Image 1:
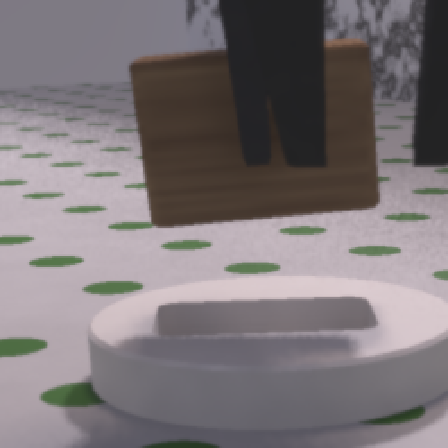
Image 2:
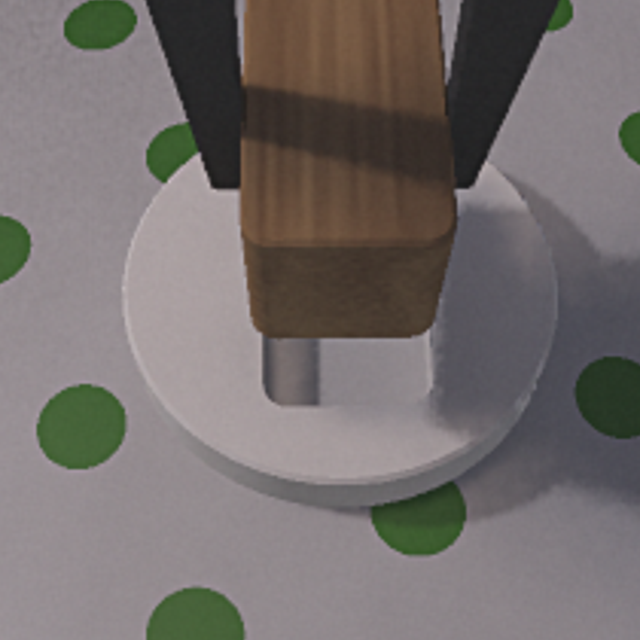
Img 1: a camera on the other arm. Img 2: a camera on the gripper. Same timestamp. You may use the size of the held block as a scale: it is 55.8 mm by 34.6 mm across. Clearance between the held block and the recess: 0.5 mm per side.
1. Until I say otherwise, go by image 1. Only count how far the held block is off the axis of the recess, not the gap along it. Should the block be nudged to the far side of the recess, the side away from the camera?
No

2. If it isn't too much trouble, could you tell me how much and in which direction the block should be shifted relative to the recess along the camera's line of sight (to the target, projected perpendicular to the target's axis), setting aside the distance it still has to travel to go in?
1.1 mm toward the camera

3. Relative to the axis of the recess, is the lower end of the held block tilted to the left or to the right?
Right

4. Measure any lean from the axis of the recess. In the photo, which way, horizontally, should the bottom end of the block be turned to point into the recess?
Left

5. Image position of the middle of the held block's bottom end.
[266, 207]

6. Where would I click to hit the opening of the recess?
[265, 315]

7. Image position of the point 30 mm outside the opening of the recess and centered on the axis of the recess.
[260, 197]

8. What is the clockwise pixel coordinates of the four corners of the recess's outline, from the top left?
[158, 302], [366, 296], [381, 328], [150, 336]

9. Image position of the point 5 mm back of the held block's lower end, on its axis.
[264, 187]

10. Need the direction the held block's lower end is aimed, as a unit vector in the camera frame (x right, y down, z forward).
[0.08, 0.92, 0.39]

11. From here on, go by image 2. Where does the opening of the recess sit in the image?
[343, 286]

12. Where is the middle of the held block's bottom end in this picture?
[340, 210]

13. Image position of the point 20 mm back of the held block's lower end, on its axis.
[343, 155]

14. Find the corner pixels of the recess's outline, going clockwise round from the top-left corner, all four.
[259, 182], [414, 178], [435, 402], [262, 408]

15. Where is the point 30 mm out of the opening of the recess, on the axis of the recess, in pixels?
[346, 208]

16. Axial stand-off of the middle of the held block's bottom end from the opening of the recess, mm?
27.4 mm

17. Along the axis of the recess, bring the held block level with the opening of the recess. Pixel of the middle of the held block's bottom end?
[337, 280]

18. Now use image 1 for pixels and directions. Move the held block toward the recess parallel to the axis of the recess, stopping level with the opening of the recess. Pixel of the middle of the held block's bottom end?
[270, 314]

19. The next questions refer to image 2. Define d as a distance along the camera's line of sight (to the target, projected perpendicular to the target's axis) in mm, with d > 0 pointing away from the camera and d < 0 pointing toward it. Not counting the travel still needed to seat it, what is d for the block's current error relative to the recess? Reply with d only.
1.3

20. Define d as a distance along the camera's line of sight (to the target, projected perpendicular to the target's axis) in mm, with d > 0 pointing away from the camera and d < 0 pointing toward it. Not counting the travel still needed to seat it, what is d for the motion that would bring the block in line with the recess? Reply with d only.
-1.3
